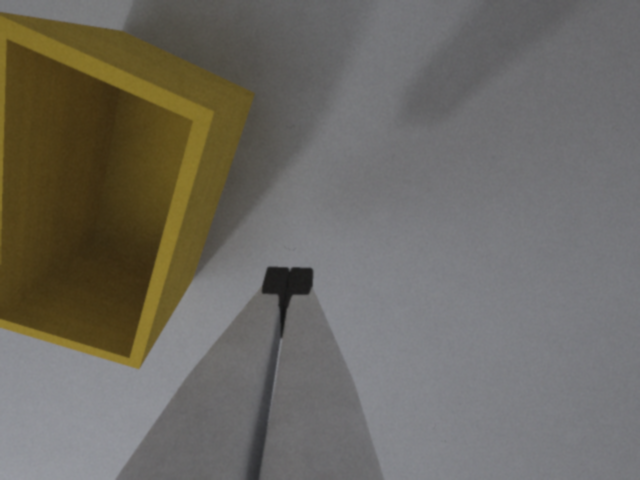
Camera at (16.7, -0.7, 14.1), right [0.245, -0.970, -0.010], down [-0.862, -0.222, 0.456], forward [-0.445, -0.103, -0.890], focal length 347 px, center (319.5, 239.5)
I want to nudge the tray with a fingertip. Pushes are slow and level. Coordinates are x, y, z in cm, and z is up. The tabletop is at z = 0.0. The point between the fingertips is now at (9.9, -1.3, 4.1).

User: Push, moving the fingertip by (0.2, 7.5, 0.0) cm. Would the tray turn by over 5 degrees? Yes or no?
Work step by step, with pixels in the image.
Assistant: The push goes from (290, 281) to (65, 227).
In the image, it goes mostly left.
The center of mass is at (135, 195). Projected to the push's height, it's at (110, 213).
The push's line passes below the center of mass.
Pushing left, below the center of mass, turns it clockwise.
Answer: Yes
